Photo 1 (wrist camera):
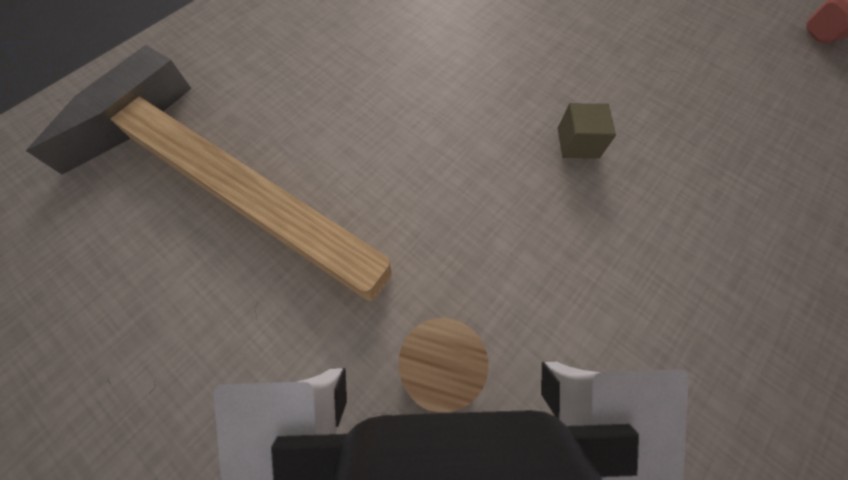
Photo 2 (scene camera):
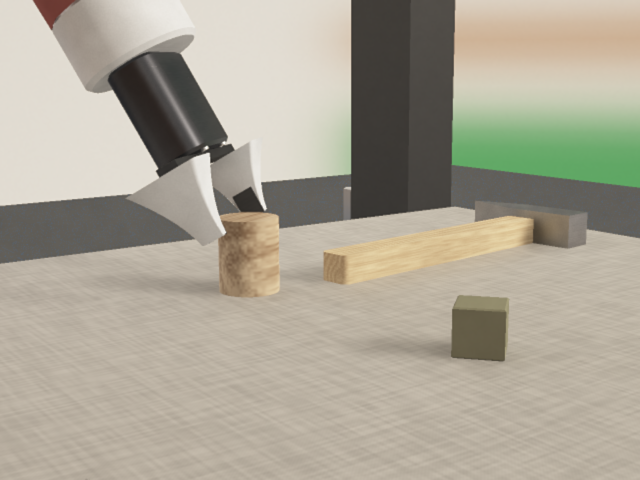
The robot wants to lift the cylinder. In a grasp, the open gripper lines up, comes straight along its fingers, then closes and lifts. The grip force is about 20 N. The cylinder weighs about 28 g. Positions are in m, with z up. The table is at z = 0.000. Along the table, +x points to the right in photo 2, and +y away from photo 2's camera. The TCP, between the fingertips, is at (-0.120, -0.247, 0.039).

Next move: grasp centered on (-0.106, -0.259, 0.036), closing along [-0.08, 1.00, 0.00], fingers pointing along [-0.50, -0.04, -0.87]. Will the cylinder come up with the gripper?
Yes.
